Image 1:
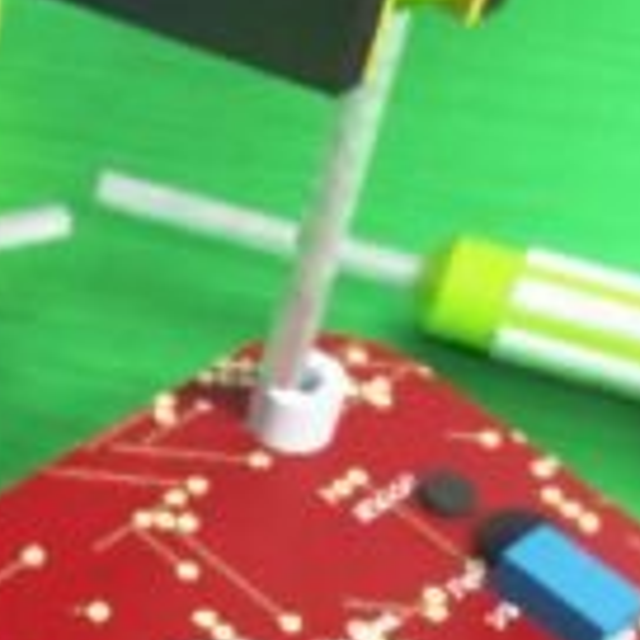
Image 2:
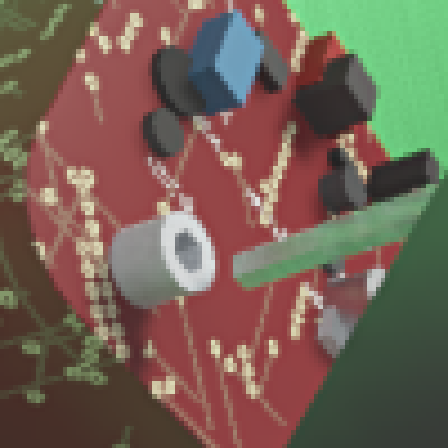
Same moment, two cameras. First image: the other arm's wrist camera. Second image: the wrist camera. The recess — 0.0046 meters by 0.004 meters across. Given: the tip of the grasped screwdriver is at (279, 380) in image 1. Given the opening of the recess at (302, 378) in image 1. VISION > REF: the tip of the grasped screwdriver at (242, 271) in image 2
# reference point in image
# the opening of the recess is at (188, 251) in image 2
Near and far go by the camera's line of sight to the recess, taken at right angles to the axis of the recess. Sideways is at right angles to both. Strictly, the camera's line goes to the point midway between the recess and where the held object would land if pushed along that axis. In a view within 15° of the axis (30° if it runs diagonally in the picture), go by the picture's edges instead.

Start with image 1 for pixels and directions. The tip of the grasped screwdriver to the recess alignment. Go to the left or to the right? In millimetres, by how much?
right, 1.9 mm
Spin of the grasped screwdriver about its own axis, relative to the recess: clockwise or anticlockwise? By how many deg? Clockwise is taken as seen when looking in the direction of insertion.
Can't tell exactly from this view: probably between 20° clockwise and 18° anticlockwise. A closer look or another angle would help.
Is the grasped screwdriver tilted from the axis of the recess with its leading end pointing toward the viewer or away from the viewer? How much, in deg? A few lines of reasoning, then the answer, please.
If it were straight, the grasped screwdriver would be seen about 48° from end-on
It's seen about 53° from end-on
Its back end leans 53 - 48 = 5° away from the viewer, so its leading end points toward the viewer
Final answer: toward, 5°
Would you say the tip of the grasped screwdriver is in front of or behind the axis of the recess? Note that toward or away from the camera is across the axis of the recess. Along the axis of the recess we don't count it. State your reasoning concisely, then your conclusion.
Image 1: leading end at (279, 380), recess at (302, 378)
Image 2: leading end at (242, 271), recess at (188, 251)
Let g be the gap along the axis, d the offset away from image 1's camera, and s the offset to the right in image 1
s ≈ -1.9 mm
In image 1 it looks -0.6 mm out along the axis: 0.75 g + 0.66 d = -0.6
In image 2 it looks 4.0 mm out along the axis: 0.84 g - 0.49 d + 0.21 s = 4.0
Solving: g = 2.8 mm, d = -4.1 mm
Final answer: in front
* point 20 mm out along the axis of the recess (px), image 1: (357, 202)
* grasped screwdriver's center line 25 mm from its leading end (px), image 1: (348, 136)
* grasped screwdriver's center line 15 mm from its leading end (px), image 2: (376, 226)
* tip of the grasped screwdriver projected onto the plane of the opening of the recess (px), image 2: (217, 279)
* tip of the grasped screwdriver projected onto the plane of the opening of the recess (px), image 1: (273, 402)
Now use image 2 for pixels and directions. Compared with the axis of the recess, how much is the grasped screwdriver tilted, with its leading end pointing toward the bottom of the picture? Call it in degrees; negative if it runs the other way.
1
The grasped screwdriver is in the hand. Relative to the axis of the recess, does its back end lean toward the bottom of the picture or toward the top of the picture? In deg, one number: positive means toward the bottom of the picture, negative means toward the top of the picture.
-1
